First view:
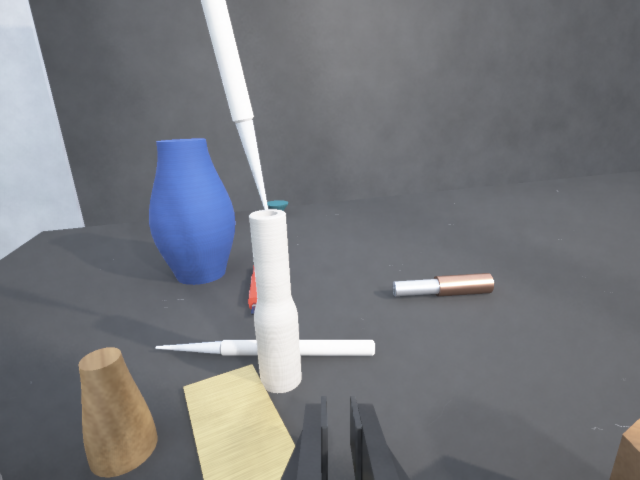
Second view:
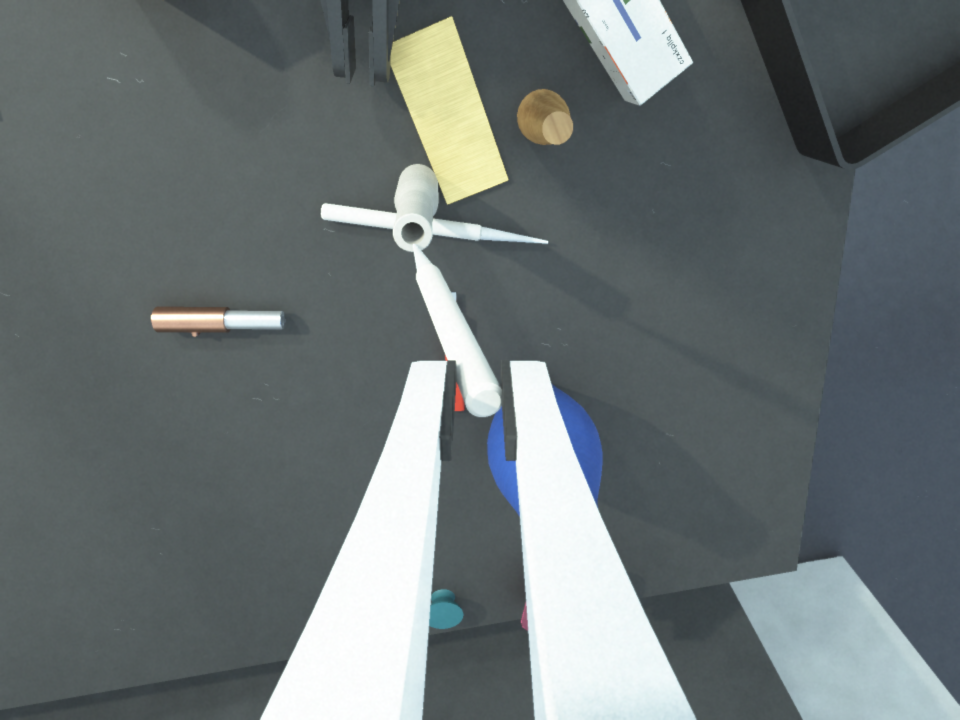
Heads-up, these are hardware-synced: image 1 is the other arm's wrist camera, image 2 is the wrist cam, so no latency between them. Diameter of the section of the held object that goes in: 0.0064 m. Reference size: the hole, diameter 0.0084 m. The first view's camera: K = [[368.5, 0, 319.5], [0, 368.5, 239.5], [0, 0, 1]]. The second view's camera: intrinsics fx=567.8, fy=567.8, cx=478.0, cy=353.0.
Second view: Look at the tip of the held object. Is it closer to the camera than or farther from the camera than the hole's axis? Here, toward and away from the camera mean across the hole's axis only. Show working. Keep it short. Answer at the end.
The second view: tip at (414, 245), hole at (412, 233)
The first view: tip at (266, 209), hole at (267, 213)
Let g be the gap along the axis, d the offset away from the second view's camera, and s the offset to the right in the second view
s ≈ 1.1 mm
In the second view it looks 4.1 mm out along the axis: 0.3 g + 0.95 d - 0.01 s = 4.1
In the first view it looks 1.8 mm out along the axis: 0.97 g + 0.24 d + 0.05 s = 1.8
Solving: g = 0.8 mm, d = 4.1 mm
Answer: farther
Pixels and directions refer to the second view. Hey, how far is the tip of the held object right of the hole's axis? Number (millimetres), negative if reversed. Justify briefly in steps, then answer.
Tip at (414, 245), hole at (412, 233)
Gap along the axis ≈ 0.8 mm
Pushed straight in, it lands at (414, 244)
Its miss has a component of 3.2 px right
Scale that way ≈ 2.78 px/mm
Offset = 3.2 / 2.78 = 1.2 mm
Answer: 1.2
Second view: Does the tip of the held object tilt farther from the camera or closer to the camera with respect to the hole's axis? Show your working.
Tip at (414, 245)
50 mm back along its center line: (436, 292)
If it were straight, that would be at (409, 301)
The difference has a component of 11.1 px closer to the camera
At about 3.21 px/mm, that's 11.1 / 3.21 = 3.5 mm
Its tail end leans asin(3.5 / 50) = 4° that way, so its tip points farther from the camera
Answer: farther
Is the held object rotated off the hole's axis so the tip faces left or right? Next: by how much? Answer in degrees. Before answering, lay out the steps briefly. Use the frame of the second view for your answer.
Tip at (414, 245)
50 mm back along its center line: (436, 292)
If it were straight, that would be at (409, 301)
The difference has a component of 25.8 px right
At about 3.51 px/mm, that's 25.8 / 3.51 = 7.4 mm
Its tail end leans asin(7.4 / 50) = 9° that way, so its tip points left
Answer: 9° left
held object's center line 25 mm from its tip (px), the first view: (250, 147)
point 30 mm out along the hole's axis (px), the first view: (260, 134)
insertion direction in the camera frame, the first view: [0.04, 0.95, 0.32]
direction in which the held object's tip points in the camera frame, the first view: [0.19, 0.91, 0.37]
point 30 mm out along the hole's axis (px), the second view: (409, 262)
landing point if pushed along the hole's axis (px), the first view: (266, 211)
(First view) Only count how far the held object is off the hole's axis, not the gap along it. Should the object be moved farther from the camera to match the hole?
No
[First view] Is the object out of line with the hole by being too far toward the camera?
No
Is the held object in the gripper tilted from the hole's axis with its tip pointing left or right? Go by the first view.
right
